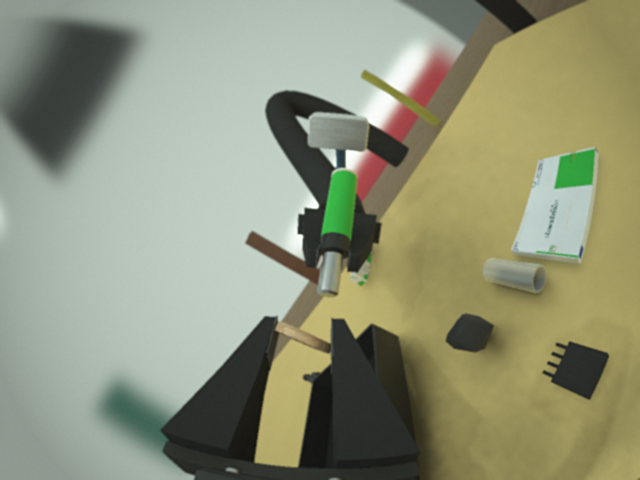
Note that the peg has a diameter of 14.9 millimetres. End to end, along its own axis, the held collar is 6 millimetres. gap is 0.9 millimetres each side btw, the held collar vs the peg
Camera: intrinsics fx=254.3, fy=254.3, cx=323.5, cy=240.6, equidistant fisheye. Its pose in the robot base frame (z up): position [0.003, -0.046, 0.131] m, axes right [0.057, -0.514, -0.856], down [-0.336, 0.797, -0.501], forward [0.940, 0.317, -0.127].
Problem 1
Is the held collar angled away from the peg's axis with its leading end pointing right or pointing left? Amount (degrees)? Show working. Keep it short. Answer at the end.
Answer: Leading end at [305, 334]
10 mm back along its center line: [298, 348]
If it were straight, that would be at [302, 349]
The difference has a component of 4.1 px left
At about 1.67 px/mm, that's 4.1 / 1.67 = 2.5 mm
Its rear end leans asin(2.5 / 10) = 14° that way, so its leading end points right
So: right, 14°
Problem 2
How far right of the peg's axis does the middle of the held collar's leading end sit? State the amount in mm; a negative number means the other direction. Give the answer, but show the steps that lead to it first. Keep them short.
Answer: Leading end at [305, 334], peg at [327, 295]
Gap along the axis ≈ 30.1 mm
Pushed straight on, it lands at [313, 287]
Its miss has a component of 14.9 px left
Scale that way ≈ 1.51 px/mm
Offset = 14.9 / 1.51 = 9.9 mm
So: -9.9
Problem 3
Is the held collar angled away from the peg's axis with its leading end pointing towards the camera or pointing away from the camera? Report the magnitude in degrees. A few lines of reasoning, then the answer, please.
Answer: If it were straight, the held collar would be seen about 85° from end-on
It's seen about 86° from end-on
Its rear end leans 86 - 85 = 1° away from the camera, so its leading end points towards the camera
So: towards, 1°
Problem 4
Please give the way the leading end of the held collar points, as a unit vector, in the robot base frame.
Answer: [0.69, -0.72, 0.03]
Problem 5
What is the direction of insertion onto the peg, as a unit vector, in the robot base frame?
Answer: [0.73, -0.64, 0.26]
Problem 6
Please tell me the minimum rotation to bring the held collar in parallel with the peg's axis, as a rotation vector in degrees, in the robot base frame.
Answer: [-10, -9, 5]
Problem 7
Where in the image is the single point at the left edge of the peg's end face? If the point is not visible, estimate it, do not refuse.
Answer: [319, 293]
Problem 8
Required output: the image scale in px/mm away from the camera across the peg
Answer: 0.4
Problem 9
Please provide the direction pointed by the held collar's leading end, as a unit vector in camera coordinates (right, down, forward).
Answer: [0.39, -0.82, 0.42]
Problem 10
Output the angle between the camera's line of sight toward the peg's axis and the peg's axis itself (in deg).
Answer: 75°
